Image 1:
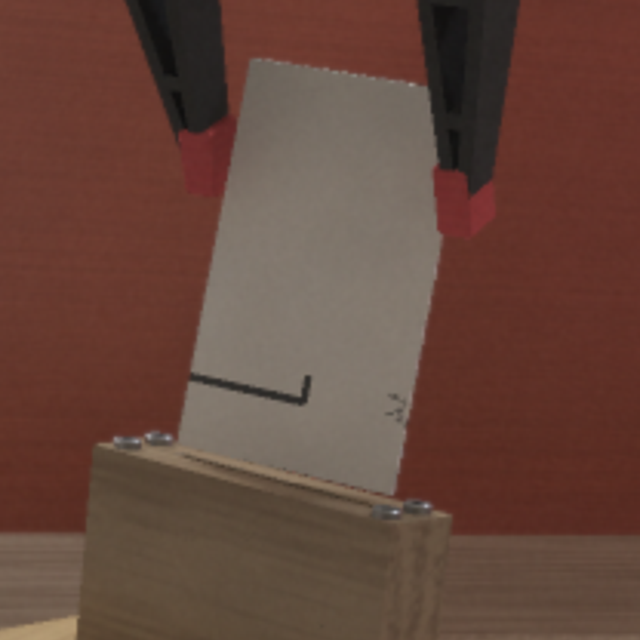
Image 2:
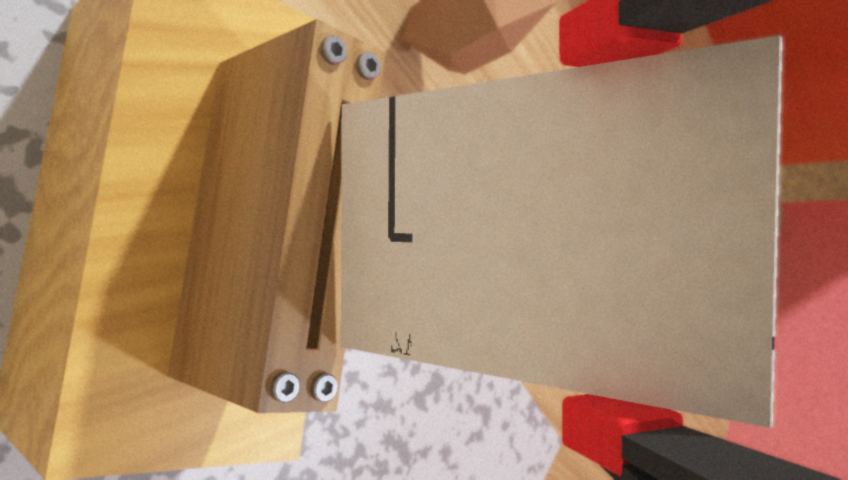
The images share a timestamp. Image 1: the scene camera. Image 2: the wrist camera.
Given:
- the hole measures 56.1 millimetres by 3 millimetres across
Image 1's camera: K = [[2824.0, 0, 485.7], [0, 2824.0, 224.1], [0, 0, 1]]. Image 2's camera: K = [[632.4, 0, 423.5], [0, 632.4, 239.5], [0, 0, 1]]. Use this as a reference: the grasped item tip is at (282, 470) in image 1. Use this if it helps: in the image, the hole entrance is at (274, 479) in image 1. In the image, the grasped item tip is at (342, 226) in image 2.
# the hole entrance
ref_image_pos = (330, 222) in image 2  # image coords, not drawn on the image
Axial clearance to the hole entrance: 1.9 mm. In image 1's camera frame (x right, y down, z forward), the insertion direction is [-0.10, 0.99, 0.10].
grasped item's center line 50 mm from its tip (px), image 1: (326, 240)
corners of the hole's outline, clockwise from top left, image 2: (342, 100), (352, 104), (318, 349), (307, 348)
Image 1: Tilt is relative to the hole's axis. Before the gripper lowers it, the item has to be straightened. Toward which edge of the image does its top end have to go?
Left
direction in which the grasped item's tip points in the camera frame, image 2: [-0.78, -0.02, 0.63]
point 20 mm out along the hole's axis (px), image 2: (388, 221)
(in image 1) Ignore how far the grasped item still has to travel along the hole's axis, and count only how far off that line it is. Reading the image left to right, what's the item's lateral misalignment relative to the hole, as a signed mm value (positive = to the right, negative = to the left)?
+1.6 mm
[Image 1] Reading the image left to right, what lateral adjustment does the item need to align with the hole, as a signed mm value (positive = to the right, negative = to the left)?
-1.6 mm
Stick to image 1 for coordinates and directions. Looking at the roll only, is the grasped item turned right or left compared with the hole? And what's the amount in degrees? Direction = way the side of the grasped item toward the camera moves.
right, 10 deg
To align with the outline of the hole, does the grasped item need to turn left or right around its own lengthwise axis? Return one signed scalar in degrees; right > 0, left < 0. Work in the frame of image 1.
-10
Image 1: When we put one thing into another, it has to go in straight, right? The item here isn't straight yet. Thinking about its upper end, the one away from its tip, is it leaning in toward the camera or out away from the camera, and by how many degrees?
Out away from the camera, 6 degrees.
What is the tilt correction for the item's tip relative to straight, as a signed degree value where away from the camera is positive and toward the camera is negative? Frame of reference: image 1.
+6°
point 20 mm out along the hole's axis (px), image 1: (283, 386)
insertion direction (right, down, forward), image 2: [-0.68, 0.00, 0.73]
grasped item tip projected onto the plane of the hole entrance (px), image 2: (337, 226)
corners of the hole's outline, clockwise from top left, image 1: (174, 454), (184, 453), (379, 505), (370, 506)
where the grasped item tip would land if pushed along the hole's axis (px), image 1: (282, 478)
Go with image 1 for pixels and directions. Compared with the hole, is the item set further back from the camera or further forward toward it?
Further back
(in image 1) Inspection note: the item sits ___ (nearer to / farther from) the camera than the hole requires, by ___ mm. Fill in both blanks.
Farther from, 1.1 mm
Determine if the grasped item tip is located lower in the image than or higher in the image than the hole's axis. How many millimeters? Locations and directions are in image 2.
lower, 0.9 mm
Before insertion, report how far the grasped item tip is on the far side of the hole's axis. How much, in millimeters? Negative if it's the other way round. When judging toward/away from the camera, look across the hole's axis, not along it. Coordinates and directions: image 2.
+1.8
